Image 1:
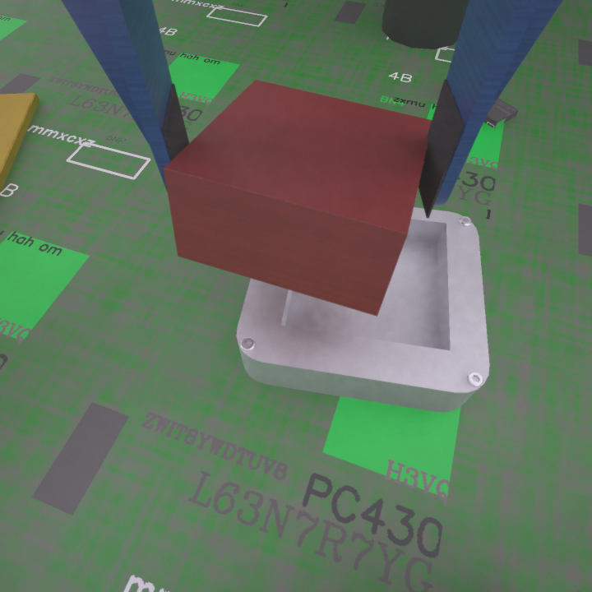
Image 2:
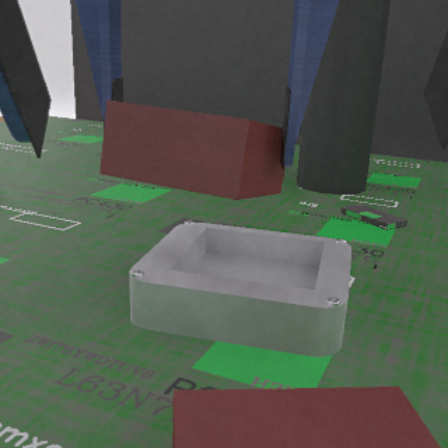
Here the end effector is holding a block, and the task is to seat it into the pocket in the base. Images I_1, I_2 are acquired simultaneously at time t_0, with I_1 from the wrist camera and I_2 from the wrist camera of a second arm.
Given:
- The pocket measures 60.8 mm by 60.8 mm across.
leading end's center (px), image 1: (305, 224)
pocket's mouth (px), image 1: (370, 270)
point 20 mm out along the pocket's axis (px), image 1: (378, 237)
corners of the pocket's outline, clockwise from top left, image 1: (306, 205), (446, 223), (450, 350), (280, 325)
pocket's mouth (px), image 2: (253, 254)
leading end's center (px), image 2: (196, 184)
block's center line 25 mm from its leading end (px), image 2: (204, 125)
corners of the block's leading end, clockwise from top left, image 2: (99, 174), (167, 172), (280, 193), (237, 200)
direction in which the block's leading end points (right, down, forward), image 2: [-0.15, 0.97, 0.20]
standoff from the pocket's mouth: 32.4 mm
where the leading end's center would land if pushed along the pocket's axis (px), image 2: (194, 254)
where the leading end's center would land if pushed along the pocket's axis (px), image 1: (303, 280)
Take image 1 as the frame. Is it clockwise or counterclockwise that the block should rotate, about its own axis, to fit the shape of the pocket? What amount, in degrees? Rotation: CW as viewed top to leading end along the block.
counterclockwise, 8.8°
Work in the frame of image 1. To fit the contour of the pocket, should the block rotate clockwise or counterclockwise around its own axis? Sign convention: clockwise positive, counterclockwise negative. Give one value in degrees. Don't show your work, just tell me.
-8.8
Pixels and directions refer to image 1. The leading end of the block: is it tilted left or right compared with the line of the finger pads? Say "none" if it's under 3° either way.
left
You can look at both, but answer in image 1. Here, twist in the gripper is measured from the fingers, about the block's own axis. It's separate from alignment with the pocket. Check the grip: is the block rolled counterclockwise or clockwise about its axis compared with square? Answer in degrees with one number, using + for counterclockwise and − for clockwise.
-19.8
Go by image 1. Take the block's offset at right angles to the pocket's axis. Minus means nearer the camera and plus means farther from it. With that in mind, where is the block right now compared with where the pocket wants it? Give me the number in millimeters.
-9.5 mm
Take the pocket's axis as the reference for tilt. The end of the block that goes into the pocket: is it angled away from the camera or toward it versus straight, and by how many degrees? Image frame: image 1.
Toward the camera, 9.8°
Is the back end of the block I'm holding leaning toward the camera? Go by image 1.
No.
